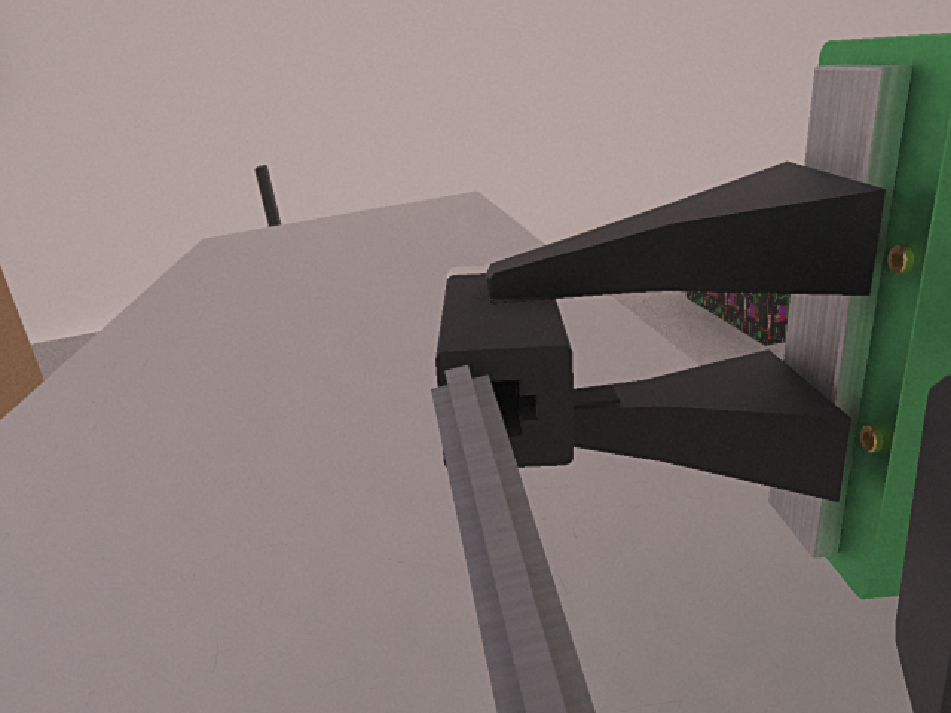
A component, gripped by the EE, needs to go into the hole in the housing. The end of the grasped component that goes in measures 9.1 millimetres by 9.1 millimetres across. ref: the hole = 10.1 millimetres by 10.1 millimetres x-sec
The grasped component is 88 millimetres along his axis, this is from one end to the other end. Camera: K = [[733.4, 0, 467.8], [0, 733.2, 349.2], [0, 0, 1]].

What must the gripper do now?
Swing the component's tail end 10.0 degrees to the left and 12.8 degrees toward the viewer, pivoting on its tip. Twist it 7.7 degrees clockwise, as seen from its tail end. Shift the component 7.1 mm to the right and 4.5 mm away from the viewer. Then guide it straight in.
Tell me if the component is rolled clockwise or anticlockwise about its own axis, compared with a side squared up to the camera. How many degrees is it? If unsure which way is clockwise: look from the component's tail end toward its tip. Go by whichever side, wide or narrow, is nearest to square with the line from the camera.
Clockwise, 1.0 degrees
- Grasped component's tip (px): [461, 389]
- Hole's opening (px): [506, 410]
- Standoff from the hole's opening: 1.3 mm
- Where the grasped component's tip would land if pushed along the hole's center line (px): [461, 385]
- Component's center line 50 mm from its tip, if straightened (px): [449, 616]
